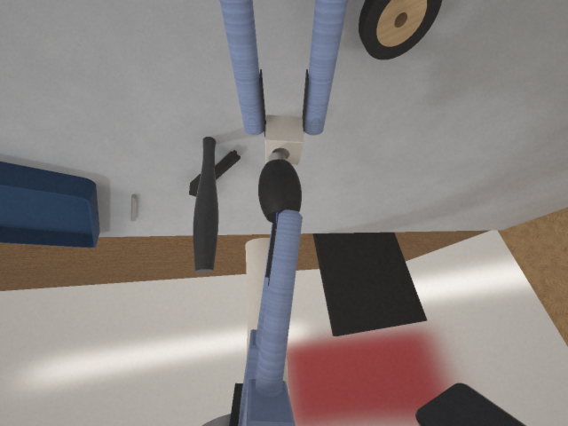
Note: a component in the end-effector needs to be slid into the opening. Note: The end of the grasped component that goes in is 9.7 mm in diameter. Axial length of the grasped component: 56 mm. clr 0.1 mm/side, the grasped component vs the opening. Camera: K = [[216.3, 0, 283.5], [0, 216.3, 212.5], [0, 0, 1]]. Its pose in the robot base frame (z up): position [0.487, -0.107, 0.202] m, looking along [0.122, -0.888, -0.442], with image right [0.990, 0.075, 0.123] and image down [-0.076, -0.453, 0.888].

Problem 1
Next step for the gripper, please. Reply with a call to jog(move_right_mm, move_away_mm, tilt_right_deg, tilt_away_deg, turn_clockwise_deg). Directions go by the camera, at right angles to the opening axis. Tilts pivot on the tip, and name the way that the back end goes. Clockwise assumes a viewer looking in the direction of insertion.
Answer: jog(2.1, -1.8, -5, -1, 0)
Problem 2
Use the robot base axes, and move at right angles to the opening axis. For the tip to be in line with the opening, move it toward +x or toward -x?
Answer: +x
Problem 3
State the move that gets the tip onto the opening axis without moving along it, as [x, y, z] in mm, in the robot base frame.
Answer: [2.0, 1.9, 0.3]
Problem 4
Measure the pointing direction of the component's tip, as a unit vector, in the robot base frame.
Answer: [0.04, 0.01, -1.00]
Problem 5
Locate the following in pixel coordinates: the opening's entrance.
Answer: (280, 154)
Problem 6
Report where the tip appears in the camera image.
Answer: (276, 157)
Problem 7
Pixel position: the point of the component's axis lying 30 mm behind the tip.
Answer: (281, 204)
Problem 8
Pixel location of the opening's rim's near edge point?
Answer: (280, 147)
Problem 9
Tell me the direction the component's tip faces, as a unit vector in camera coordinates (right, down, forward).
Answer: [-0.08, -0.90, 0.43]
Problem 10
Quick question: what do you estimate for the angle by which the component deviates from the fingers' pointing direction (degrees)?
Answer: 21.6°
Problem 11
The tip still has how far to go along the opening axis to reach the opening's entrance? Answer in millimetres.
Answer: 1 mm
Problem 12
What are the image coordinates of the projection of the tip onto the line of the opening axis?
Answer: (280, 155)
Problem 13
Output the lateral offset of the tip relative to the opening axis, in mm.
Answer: 3 mm
